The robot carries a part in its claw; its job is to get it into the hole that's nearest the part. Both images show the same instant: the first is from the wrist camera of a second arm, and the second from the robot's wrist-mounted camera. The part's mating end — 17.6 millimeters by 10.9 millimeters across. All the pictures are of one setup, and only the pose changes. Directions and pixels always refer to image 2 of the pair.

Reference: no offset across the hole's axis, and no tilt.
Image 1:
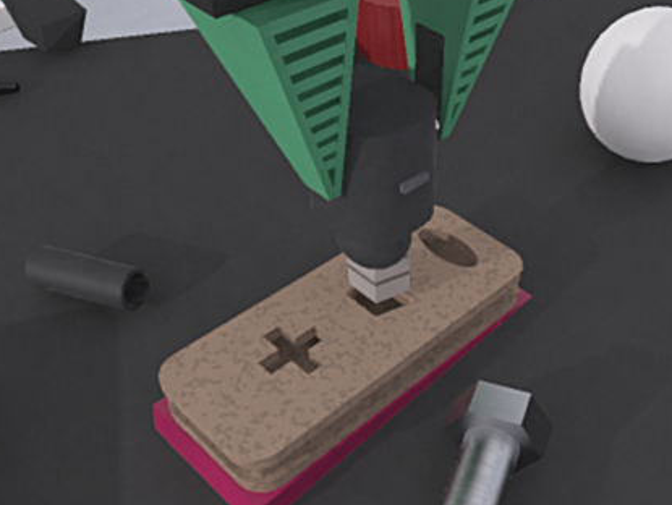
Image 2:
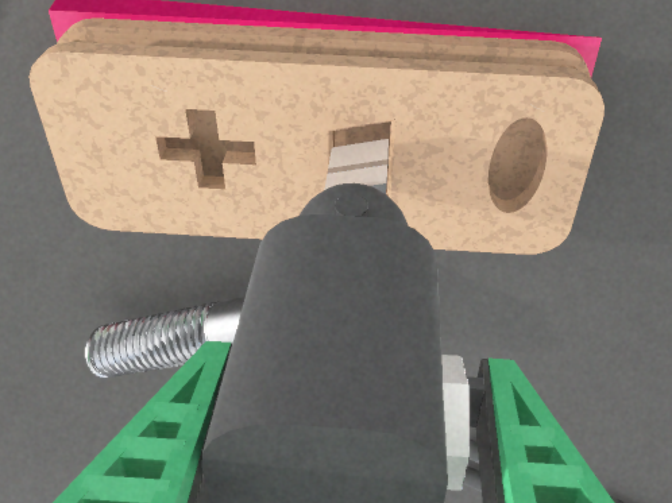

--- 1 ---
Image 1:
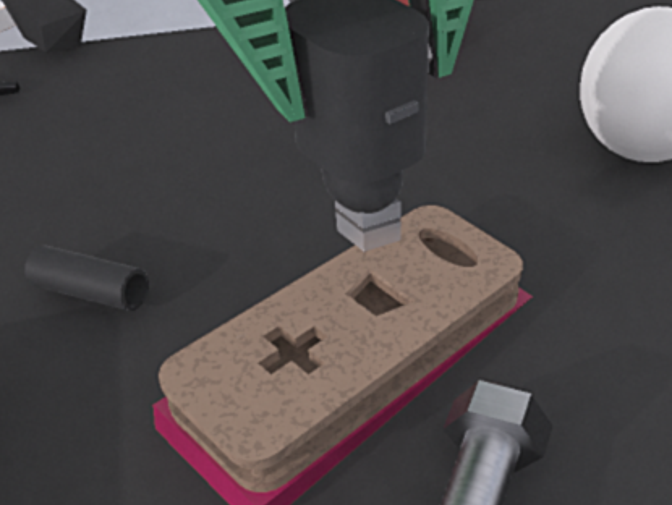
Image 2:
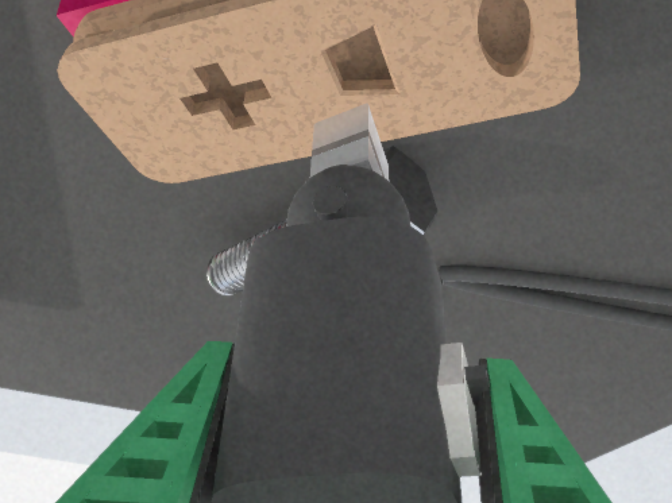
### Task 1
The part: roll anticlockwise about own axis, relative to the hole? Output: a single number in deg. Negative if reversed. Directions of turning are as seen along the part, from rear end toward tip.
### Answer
-3
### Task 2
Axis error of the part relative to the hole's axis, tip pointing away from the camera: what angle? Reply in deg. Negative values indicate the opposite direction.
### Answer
0
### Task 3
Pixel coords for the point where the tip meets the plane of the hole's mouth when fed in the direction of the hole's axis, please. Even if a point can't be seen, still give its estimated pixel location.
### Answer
(352, 60)
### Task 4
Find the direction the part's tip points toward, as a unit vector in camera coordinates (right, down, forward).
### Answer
[-0.01, -0.72, 0.69]

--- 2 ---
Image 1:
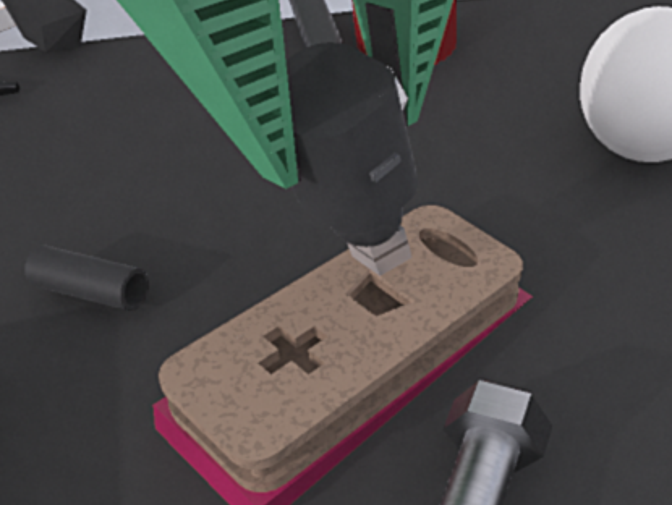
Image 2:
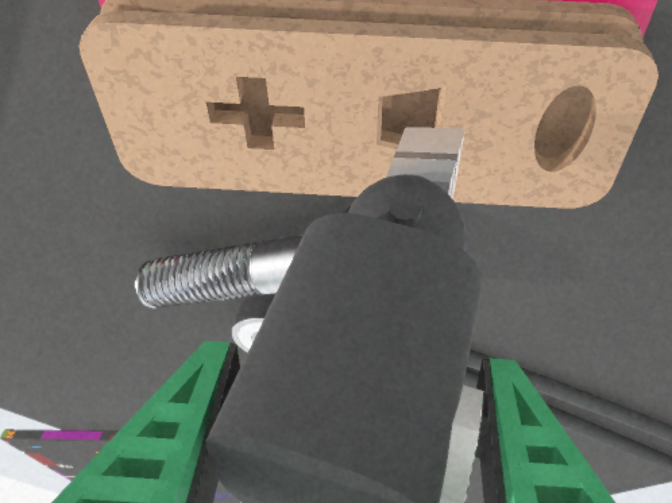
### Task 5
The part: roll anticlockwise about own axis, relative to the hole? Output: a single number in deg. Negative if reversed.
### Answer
0
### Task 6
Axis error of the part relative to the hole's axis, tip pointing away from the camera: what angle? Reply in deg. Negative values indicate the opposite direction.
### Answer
1
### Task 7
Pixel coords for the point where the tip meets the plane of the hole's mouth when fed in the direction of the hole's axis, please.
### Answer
(430, 114)
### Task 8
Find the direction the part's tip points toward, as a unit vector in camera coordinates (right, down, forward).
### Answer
[0.29, -0.66, 0.70]

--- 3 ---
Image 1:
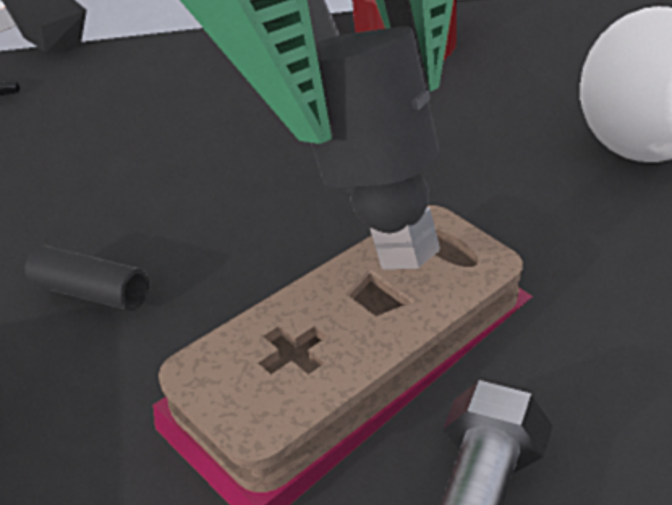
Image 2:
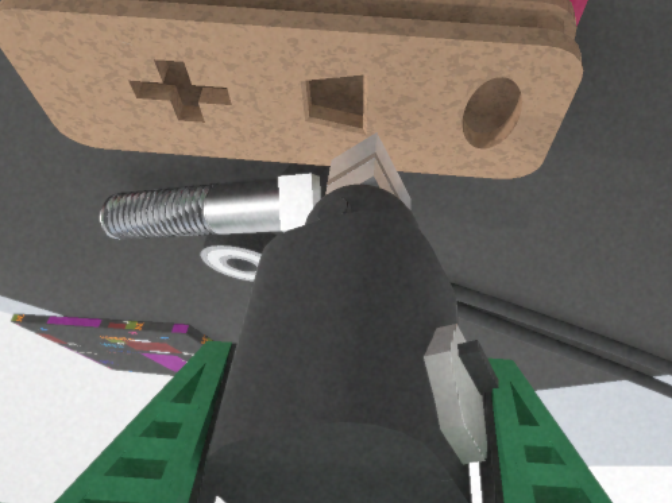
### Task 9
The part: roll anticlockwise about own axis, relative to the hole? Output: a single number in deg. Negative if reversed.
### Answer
26
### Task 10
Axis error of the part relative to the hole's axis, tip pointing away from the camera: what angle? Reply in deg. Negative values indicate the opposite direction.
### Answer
21
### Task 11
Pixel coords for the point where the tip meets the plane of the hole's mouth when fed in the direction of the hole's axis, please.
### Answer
(373, 121)
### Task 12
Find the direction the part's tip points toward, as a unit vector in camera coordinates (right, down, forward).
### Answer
[0.05, -0.57, 0.82]
